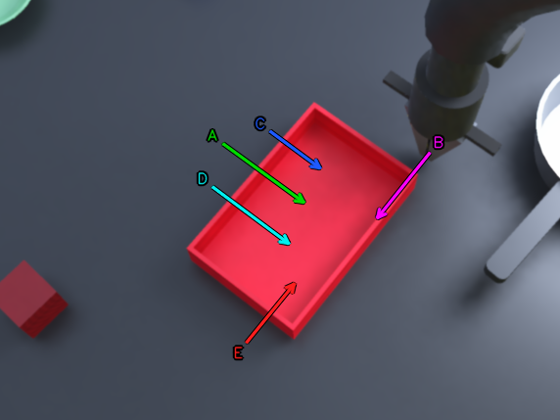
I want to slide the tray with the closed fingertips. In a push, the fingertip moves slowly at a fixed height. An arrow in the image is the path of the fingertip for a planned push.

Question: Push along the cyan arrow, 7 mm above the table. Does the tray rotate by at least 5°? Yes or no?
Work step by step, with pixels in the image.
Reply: The push goes from (213, 187) to (288, 243).
In the image, it goes mostly right.
The center of mass is at (304, 219).
The push's line passes below the center of mass.
Pushing right, below the center of mass, turns it counterclockwise.
Answer: Yes
